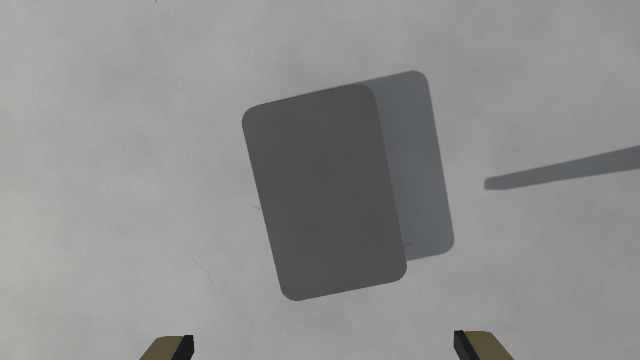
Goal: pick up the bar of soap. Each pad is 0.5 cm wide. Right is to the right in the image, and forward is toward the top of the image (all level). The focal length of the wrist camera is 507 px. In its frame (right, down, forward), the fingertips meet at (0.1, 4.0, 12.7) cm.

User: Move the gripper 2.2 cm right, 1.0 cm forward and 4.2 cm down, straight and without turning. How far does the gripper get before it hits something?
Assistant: All the way
